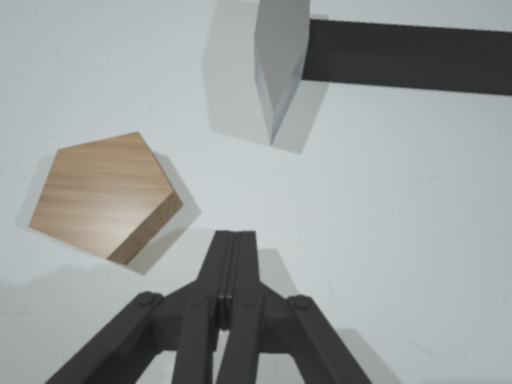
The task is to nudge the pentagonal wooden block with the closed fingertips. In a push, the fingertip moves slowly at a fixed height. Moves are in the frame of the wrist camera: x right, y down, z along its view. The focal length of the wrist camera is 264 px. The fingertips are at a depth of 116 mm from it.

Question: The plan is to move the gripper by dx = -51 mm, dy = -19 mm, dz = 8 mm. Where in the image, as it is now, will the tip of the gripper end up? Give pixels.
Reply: [127, 202]

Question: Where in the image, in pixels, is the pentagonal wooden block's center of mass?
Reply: [112, 195]

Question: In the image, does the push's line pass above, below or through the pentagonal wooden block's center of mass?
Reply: Through it

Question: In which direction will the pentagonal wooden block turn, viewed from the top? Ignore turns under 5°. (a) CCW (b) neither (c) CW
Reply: b
